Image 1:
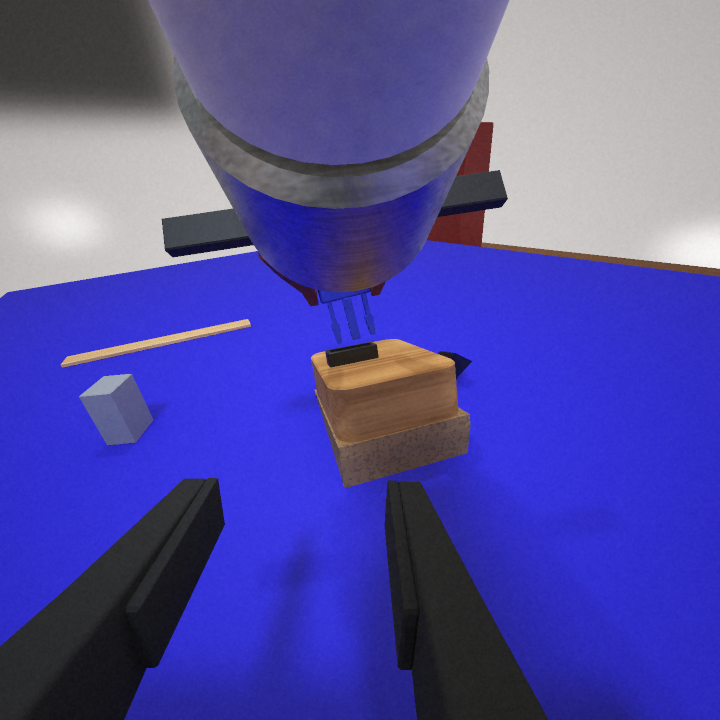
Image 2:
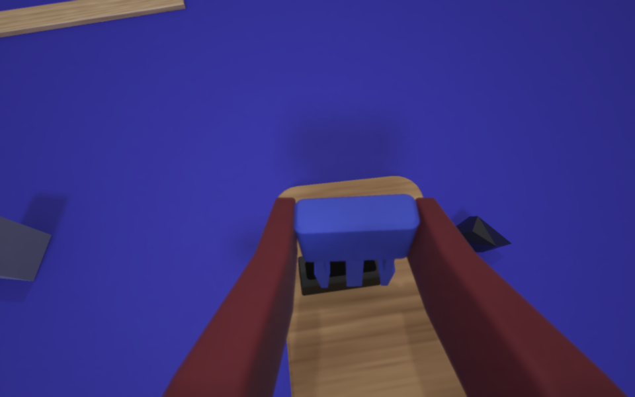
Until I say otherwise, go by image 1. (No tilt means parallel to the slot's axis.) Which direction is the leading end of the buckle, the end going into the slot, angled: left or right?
right
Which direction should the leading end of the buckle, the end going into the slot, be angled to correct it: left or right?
left
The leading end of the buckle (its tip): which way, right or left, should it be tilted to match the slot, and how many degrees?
Left, 6°
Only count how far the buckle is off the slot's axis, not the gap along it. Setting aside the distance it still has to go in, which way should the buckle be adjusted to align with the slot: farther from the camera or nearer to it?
Farther
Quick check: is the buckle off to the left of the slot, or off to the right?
It's off to the right.
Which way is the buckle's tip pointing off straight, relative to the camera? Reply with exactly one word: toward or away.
away
